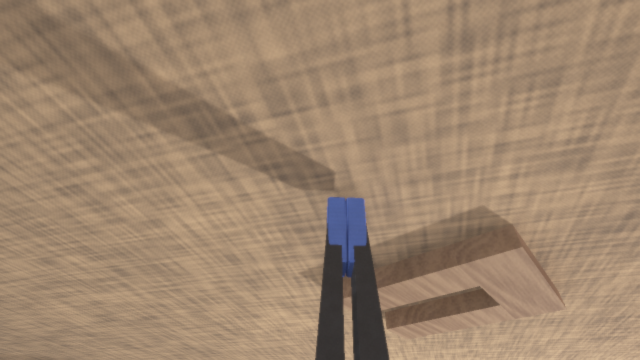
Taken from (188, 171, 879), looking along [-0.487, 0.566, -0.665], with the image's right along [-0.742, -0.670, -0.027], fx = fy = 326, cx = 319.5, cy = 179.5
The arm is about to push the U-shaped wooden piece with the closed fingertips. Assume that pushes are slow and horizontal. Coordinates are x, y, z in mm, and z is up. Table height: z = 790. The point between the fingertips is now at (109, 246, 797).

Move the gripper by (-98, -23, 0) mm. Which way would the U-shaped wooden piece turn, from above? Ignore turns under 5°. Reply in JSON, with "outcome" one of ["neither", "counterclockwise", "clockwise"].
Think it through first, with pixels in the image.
The push goes from (344, 206) to (508, 266).
In the image, it goes mostly right.
The center of mass is at (455, 293).
The push's line passes above the center of mass.
Pushing right, above the center of mass, turns it clockwise.
Answer: {"outcome": "clockwise"}

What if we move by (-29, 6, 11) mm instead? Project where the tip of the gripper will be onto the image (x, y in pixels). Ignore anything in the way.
(380, 258)

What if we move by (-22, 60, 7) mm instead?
(293, 282)

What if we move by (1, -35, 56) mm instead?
(450, 326)
